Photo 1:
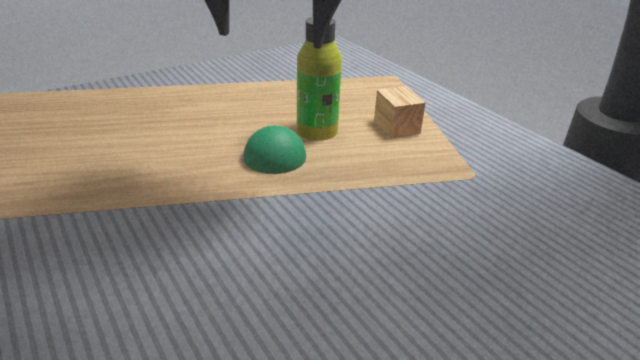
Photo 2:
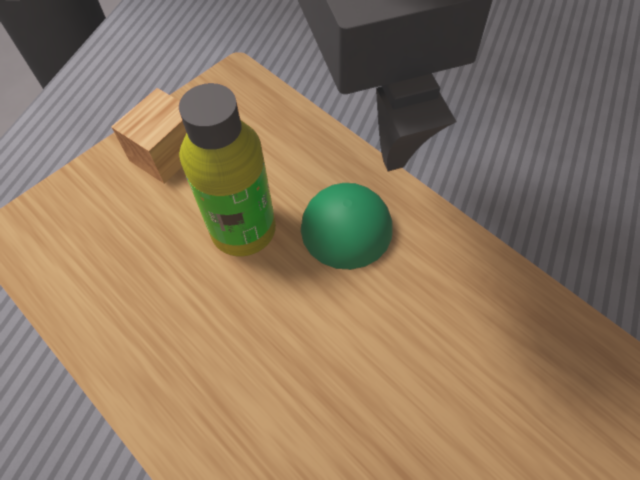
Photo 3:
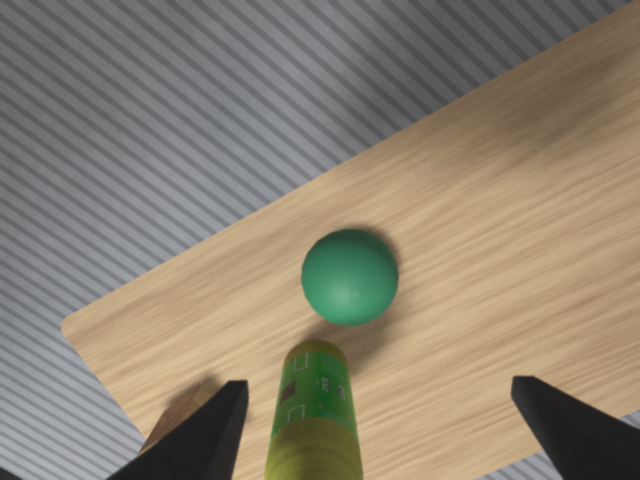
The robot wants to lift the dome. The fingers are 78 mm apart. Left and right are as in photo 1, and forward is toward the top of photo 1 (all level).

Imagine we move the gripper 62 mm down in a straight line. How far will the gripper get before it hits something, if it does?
All the way
